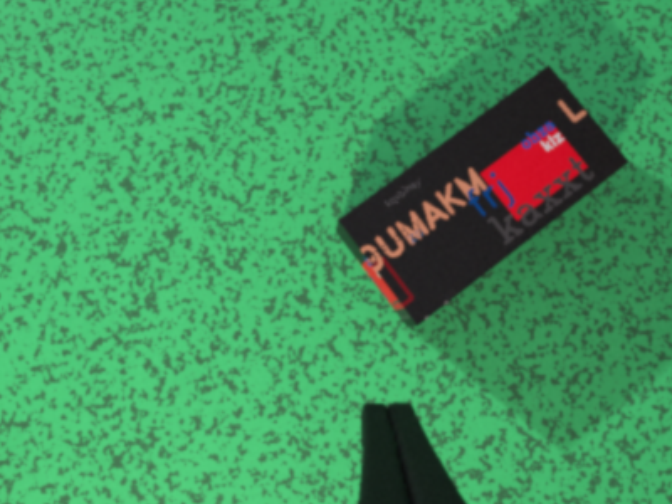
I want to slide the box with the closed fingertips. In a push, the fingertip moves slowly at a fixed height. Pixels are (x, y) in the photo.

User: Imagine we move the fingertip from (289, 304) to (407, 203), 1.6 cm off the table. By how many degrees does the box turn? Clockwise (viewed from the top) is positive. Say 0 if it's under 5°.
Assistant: 10
